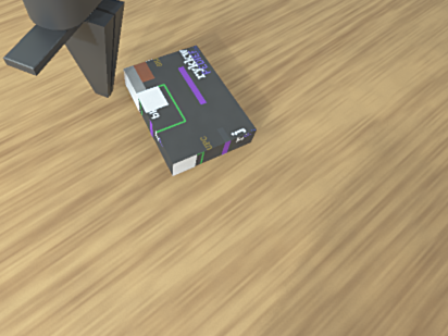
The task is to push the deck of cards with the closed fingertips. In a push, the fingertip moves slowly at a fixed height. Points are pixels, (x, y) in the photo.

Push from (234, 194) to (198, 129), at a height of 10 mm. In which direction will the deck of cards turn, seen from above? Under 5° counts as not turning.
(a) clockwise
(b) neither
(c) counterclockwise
b
